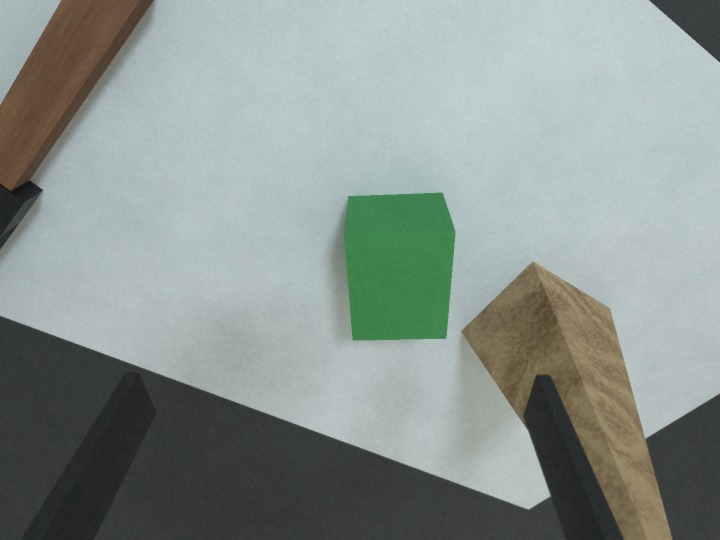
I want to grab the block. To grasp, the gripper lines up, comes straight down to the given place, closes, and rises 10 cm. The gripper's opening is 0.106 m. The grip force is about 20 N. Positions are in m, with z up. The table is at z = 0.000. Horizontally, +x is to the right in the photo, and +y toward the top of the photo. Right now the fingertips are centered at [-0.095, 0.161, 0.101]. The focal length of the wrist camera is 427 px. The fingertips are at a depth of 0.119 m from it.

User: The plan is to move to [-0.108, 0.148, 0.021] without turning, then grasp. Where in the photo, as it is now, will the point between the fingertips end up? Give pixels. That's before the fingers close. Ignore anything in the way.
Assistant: [320, 270]

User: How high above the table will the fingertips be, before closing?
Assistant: 0.021 m

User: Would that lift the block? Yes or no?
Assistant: No
